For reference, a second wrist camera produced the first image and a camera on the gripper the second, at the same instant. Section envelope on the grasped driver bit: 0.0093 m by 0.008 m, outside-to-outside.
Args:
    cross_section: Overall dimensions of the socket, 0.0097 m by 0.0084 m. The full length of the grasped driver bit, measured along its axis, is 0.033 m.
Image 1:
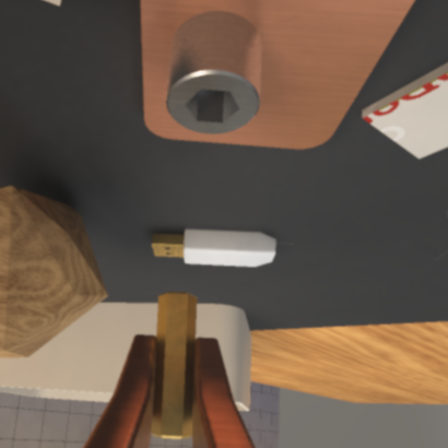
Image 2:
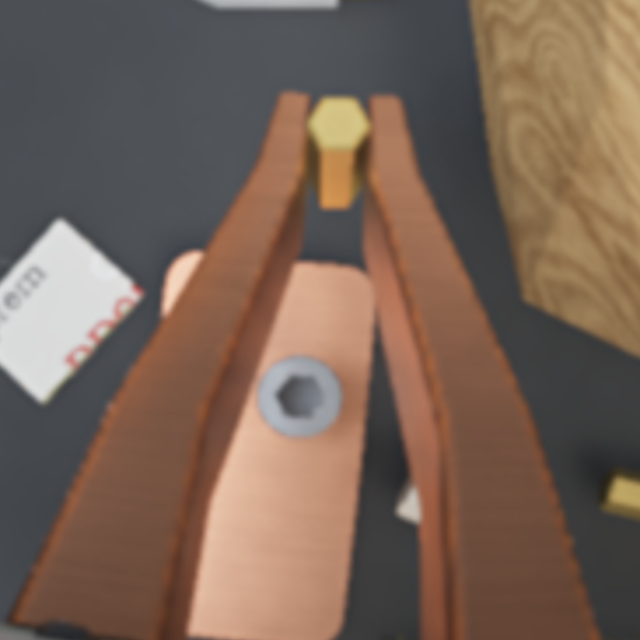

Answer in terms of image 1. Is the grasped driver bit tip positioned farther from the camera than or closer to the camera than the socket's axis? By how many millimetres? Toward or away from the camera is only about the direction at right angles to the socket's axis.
37 mm farther
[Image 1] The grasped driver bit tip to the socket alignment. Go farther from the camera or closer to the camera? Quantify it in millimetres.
37 mm closer
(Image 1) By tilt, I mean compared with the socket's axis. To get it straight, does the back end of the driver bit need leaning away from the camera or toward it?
Toward the camera
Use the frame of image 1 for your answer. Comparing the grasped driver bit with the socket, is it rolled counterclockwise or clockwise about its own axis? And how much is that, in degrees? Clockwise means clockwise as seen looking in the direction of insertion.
2° counterclockwise
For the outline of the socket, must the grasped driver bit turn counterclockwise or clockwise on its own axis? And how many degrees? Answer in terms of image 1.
2° clockwise
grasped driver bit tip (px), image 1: (177, 295)
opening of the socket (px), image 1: (212, 106)
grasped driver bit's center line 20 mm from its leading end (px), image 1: (174, 379)
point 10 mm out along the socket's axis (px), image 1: (209, 156)
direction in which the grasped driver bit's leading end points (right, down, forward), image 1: [0.05, -0.98, 0.20]
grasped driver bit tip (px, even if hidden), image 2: (335, 185)
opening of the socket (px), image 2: (299, 396)
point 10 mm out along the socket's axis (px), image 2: (299, 396)
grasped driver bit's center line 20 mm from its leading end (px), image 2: (337, 150)
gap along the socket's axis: 24 mm
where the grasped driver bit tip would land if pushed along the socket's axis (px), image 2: (331, 212)
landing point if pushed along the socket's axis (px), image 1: (184, 203)
